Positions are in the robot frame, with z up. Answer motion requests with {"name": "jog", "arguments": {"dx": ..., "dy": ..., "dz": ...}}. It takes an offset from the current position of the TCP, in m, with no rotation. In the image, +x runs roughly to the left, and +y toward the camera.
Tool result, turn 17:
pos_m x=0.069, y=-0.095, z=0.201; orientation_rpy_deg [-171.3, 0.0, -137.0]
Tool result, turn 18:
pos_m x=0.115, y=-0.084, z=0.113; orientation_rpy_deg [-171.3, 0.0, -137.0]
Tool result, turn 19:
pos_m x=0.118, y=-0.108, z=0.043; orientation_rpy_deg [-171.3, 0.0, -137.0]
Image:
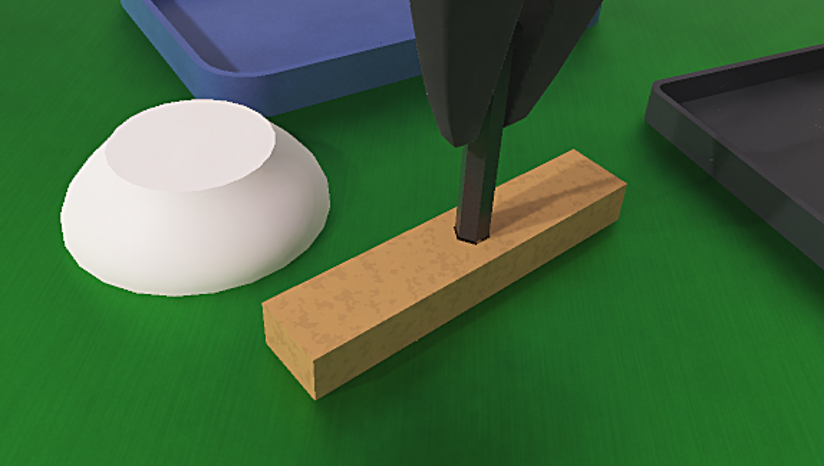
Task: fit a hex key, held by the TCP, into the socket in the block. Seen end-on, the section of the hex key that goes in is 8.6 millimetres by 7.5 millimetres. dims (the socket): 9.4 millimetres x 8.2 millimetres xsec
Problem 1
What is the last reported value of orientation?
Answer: [-171.3, 0.0, -137.0]

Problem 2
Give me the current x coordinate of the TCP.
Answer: 0.118 m

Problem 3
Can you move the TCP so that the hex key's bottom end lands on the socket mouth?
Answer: {"name": "jog", "arguments": {"dx": 0.000, "dy": 0.000, "dz": 0.000}}
